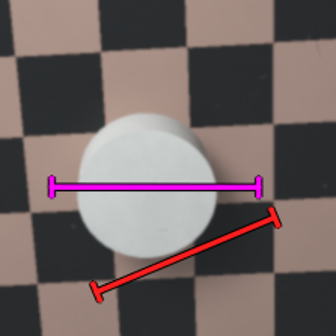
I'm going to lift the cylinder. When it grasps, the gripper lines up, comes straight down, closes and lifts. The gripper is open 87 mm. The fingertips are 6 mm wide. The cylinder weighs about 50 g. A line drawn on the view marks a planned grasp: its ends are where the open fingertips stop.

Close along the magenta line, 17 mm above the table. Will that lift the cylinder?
Yes.
